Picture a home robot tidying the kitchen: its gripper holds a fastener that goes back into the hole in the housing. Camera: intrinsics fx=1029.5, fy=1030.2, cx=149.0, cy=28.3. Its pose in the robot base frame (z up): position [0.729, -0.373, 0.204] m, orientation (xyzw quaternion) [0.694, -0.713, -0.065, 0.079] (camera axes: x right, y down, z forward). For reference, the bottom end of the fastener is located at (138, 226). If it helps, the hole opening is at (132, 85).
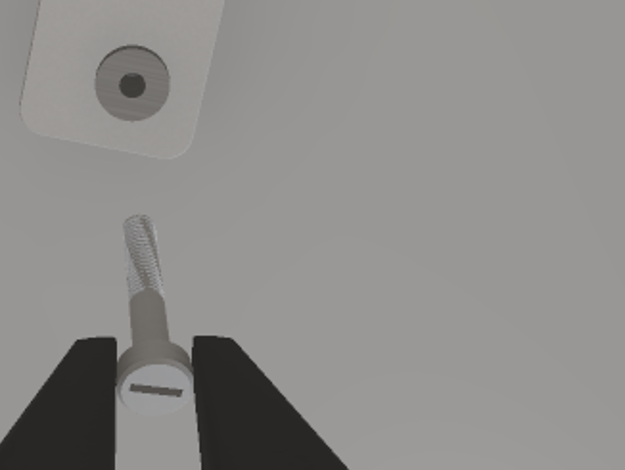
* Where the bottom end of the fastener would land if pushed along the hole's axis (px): (134, 85)
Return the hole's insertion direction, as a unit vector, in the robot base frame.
[0.00, 0.00, -1.00]
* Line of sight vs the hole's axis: 15°
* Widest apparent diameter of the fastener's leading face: 33 px
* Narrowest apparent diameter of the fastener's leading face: 27 px
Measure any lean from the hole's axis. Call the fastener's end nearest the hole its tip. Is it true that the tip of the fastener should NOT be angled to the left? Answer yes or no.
yes
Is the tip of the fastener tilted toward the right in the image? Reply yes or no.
no
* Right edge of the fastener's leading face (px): (155, 226)
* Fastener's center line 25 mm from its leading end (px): (155, 385)
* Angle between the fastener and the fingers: 15°
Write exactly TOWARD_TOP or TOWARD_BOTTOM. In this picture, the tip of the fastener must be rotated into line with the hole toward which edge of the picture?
TOWARD_BOTTOM
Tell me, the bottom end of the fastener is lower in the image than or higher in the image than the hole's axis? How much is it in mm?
0 mm
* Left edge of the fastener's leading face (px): (122, 227)
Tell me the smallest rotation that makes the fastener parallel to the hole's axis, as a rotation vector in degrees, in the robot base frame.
[-3, 15, 0]
